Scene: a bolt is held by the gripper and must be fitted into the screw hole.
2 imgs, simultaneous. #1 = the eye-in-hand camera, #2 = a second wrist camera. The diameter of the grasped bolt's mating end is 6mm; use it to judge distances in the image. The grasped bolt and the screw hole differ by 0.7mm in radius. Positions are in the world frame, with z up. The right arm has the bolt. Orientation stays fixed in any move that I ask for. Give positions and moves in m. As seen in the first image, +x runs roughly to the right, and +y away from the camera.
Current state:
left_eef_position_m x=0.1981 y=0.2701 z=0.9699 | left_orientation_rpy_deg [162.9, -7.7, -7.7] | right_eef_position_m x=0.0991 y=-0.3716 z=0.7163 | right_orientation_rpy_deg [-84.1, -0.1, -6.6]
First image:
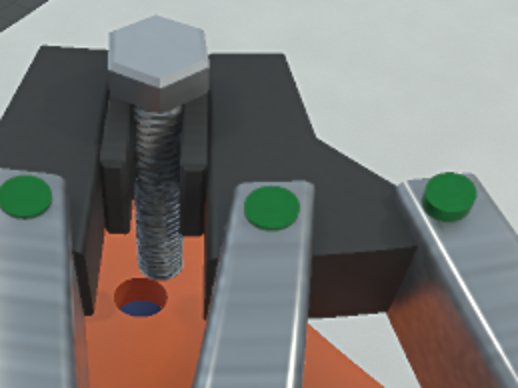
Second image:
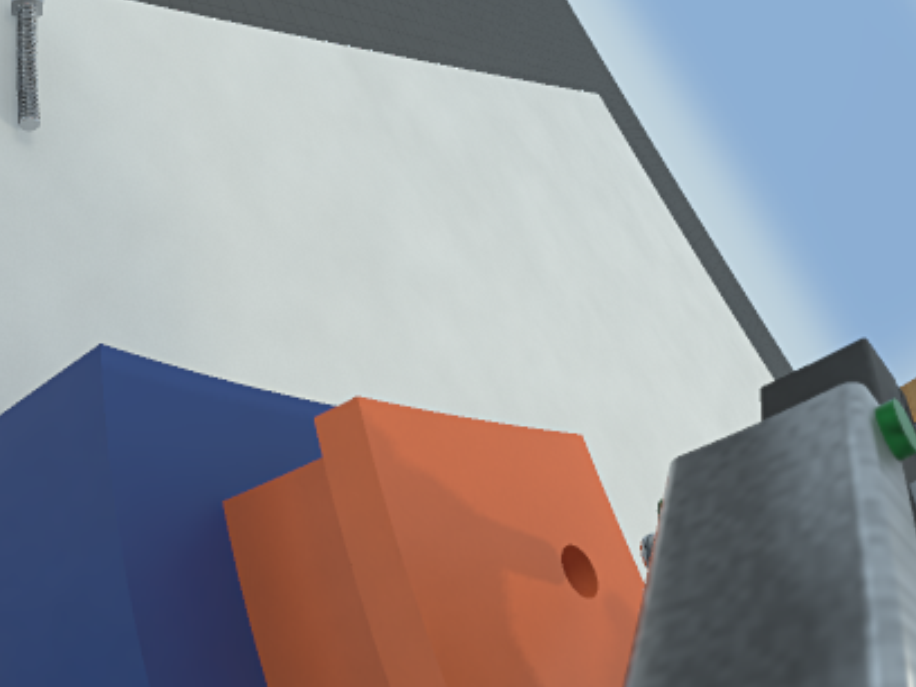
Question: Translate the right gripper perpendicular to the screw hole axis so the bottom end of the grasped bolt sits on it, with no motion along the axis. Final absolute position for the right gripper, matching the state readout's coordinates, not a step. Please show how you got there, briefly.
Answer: Now at x=0.0991 y=-0.3716 z=0.7163
Move by x=-0.0027 y=0.0003 z=0.0000
x: 0.0991 - 0.0027 = 0.0964
y: -0.3716 + 0.0003 = -0.3713
z: 0.7163 + 0.0000 = 0.7163
Answer: x=0.0964 y=-0.3713 z=0.7163
